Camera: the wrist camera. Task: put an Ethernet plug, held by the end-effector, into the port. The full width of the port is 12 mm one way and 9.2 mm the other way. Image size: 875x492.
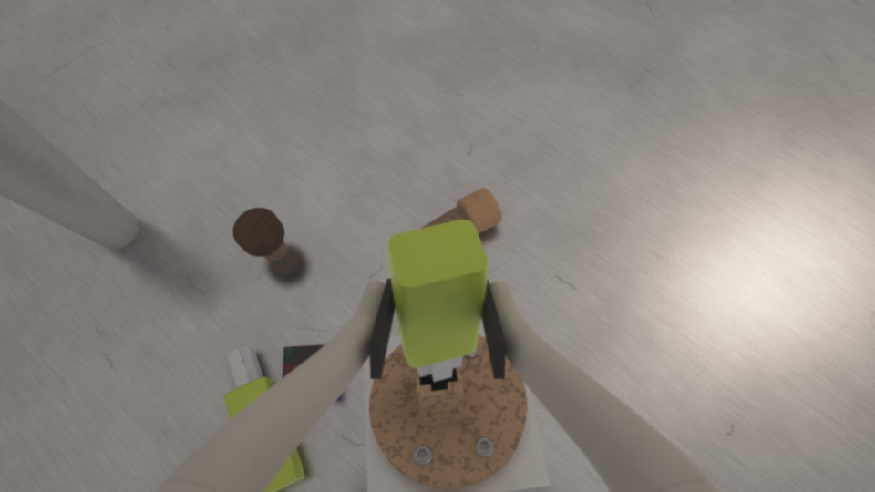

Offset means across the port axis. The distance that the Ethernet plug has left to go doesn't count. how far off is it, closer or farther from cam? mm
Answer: closer, 6.3 mm
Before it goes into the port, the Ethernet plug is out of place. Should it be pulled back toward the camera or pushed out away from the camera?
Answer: Pushed out
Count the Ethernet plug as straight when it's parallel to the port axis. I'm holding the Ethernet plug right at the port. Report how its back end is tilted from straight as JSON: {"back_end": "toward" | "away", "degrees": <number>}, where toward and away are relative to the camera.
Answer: {"back_end": "toward", "degrees": 2}
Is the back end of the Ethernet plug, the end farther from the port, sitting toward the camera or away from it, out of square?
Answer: Toward the camera
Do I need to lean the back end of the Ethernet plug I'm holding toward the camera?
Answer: No.
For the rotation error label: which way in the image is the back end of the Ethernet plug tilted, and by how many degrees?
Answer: Right, 3°
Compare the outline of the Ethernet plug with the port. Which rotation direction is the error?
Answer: Counterclockwise
